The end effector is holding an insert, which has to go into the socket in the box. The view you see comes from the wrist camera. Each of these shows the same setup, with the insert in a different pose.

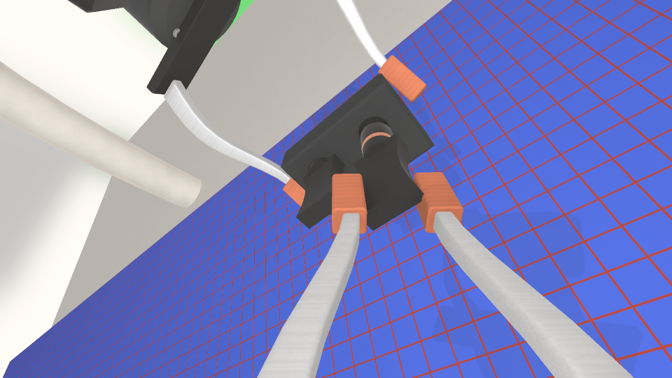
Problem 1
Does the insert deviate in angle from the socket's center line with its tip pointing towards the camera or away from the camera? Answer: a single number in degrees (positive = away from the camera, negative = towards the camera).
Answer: -4

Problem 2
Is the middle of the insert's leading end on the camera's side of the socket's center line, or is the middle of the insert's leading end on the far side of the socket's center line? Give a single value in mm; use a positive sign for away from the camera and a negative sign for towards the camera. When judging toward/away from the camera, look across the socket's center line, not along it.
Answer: -2
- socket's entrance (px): (374, 132)
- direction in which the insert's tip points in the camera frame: [0.00, -0.57, 0.82]

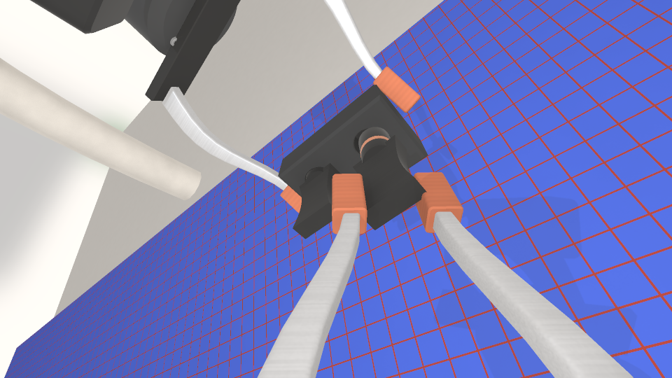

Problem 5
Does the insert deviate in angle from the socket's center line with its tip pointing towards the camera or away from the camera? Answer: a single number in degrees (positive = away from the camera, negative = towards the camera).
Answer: 1

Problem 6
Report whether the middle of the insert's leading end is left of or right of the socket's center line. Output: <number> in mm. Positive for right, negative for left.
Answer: 2

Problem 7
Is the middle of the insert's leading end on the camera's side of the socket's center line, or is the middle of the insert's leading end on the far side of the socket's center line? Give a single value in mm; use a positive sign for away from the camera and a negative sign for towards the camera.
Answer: -5
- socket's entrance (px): (369, 143)
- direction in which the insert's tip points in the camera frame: [-0.03, -0.52, 0.85]

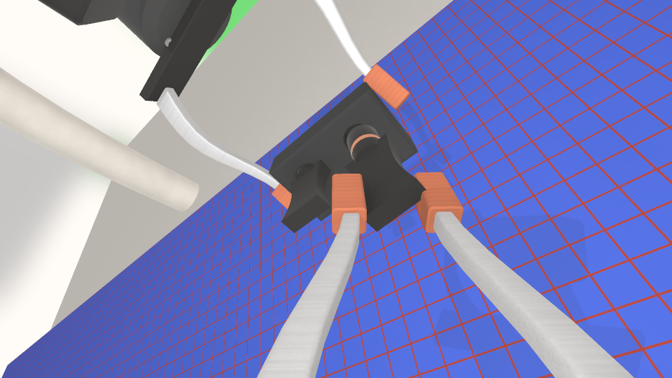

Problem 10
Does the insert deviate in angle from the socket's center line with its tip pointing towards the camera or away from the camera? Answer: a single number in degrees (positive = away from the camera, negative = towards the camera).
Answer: -5

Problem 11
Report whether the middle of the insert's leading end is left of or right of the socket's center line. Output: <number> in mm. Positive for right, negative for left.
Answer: 1

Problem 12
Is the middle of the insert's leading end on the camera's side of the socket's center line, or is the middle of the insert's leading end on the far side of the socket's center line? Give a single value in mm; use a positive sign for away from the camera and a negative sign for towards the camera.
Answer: -5
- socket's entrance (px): (359, 138)
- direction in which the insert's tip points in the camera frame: [-0.15, -0.54, 0.83]

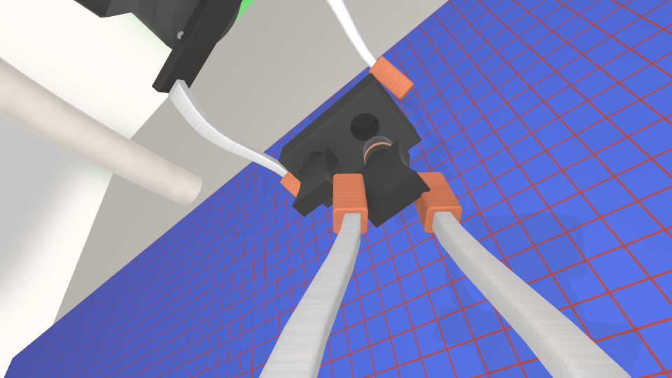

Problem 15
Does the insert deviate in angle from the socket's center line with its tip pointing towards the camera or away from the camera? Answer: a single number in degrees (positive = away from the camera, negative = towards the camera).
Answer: 6

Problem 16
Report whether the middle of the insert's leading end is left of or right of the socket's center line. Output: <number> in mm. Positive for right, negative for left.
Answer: 4

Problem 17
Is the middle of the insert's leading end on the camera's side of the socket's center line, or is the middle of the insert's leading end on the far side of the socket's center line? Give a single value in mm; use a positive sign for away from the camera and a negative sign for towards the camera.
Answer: 4
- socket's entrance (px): (365, 127)
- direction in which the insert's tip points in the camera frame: [0.01, -0.41, 0.91]

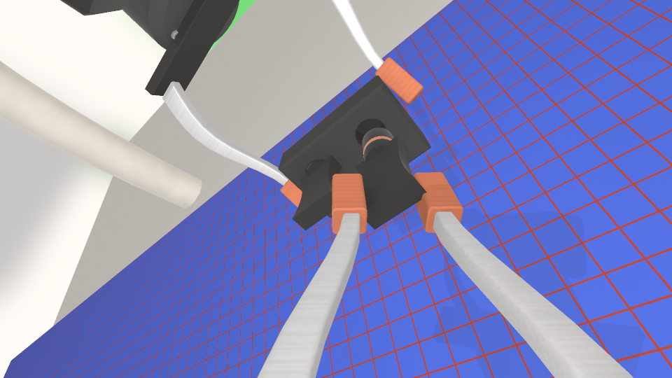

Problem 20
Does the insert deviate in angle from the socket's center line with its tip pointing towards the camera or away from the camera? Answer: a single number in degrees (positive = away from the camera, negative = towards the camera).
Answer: 0

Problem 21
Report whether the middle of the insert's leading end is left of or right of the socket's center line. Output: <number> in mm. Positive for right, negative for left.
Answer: 2

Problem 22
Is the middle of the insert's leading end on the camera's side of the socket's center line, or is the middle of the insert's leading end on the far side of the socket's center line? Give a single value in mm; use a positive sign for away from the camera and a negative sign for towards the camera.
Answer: 1
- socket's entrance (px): (371, 134)
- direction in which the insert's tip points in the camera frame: [0.01, -0.51, 0.86]

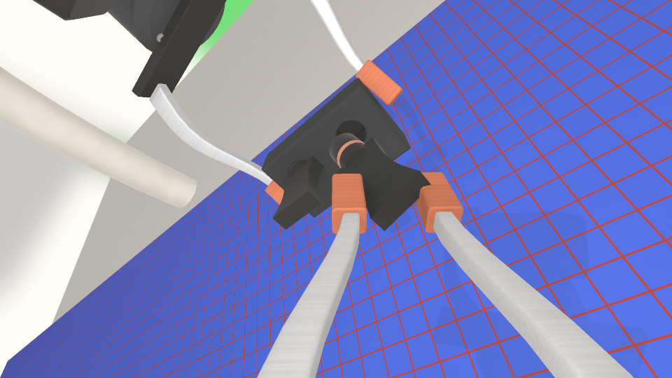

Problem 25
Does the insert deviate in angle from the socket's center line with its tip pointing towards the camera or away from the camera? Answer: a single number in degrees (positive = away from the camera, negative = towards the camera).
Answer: 1

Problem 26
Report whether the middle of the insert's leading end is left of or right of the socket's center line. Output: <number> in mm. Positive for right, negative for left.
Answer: -4
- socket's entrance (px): (351, 135)
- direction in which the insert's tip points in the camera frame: [-0.34, -0.44, 0.83]

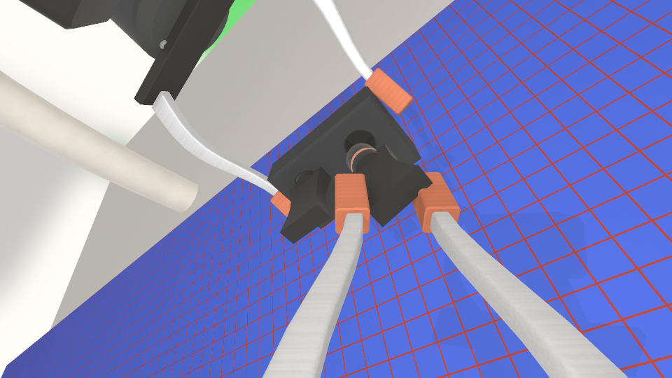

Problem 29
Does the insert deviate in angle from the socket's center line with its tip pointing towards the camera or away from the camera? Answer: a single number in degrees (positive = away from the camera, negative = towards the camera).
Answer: 9

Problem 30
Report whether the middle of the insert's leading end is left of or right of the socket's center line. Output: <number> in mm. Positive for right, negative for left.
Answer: -1

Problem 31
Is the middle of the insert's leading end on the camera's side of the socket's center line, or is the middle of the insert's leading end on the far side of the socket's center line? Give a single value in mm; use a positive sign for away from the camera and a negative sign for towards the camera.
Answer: 3
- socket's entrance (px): (360, 145)
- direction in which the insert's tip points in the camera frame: [-0.17, -0.33, 0.93]

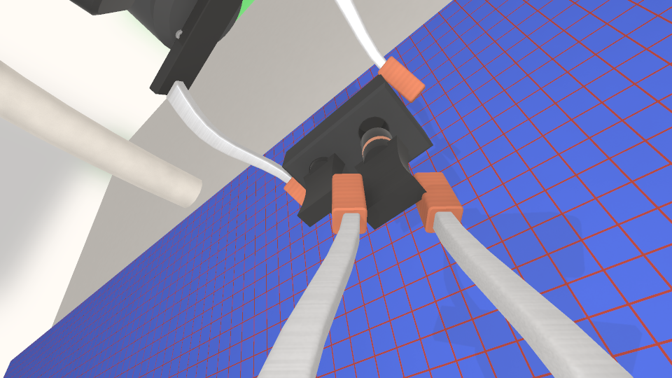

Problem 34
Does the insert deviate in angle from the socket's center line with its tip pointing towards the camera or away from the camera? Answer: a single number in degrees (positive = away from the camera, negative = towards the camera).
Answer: 0

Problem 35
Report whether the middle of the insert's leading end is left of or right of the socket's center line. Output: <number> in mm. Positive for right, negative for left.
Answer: 0

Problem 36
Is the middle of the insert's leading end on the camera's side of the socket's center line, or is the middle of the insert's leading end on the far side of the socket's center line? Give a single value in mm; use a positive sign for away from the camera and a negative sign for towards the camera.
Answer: 0
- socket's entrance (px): (373, 132)
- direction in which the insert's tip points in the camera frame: [0.00, -0.51, 0.86]
